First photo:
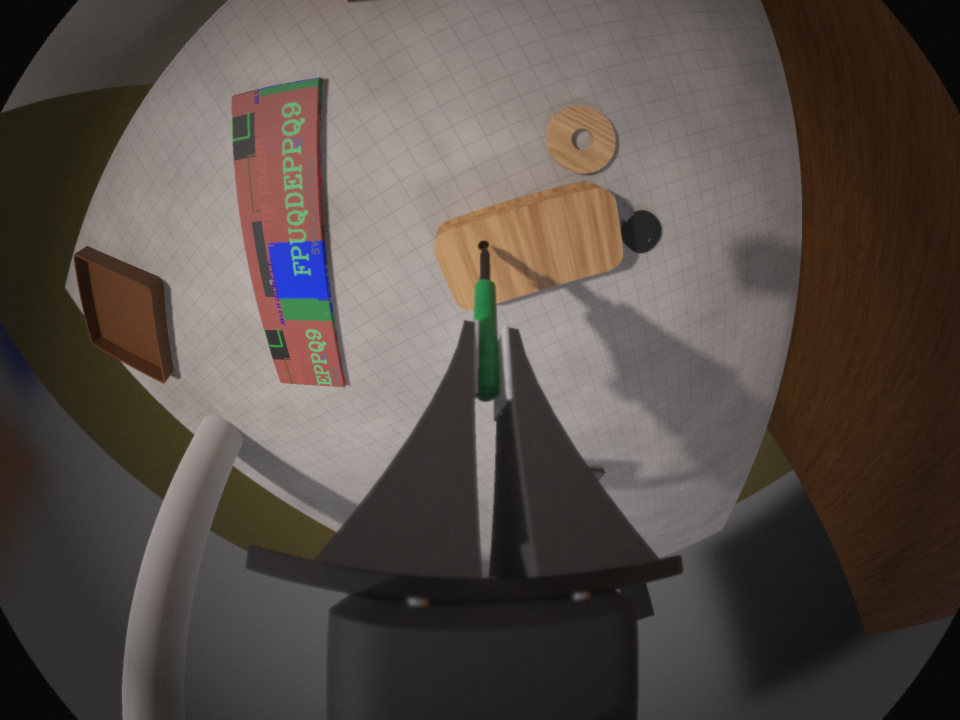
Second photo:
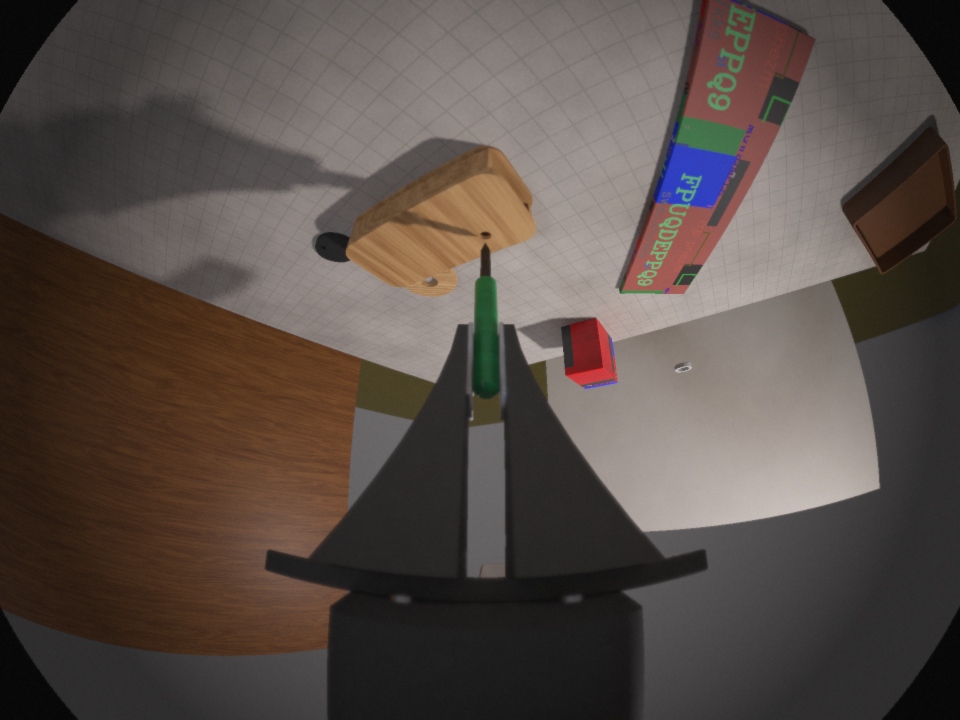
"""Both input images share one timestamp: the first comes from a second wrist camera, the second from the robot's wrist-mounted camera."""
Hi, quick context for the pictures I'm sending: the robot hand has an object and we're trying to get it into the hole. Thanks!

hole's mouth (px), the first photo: [483, 245]
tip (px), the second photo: [485, 243]
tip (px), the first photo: [484, 246]
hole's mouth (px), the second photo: [485, 235]
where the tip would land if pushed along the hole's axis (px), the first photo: [484, 243]
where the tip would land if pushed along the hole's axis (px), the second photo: [485, 237]
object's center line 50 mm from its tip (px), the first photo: [485, 325]
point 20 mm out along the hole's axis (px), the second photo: [485, 269]
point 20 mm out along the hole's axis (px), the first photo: [487, 260]
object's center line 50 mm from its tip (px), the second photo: [485, 321]
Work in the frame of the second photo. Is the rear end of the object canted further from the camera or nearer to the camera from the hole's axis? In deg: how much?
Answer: nearer, 15.4°
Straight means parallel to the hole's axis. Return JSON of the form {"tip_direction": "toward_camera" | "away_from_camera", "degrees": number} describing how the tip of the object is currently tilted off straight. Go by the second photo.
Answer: {"tip_direction": "away_from_camera", "degrees": 15.4}
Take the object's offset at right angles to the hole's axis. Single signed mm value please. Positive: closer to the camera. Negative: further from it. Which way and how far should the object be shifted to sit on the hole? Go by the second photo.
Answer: 1.1
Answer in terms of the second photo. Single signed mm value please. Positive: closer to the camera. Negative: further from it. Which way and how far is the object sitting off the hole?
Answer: -1.1
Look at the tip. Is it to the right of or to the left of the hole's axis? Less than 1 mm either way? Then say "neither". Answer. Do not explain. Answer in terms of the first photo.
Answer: neither
